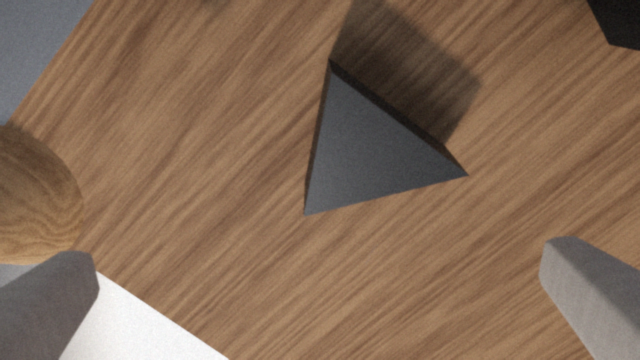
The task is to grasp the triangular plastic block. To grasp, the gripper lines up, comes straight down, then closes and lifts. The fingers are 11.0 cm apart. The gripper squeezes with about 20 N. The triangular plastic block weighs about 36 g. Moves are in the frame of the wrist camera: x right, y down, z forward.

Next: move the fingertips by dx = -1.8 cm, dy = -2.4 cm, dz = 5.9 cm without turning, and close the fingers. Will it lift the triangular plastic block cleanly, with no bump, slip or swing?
No.

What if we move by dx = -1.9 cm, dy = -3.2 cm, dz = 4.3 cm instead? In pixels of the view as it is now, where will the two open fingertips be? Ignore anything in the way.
(102, 153) and (425, 144)
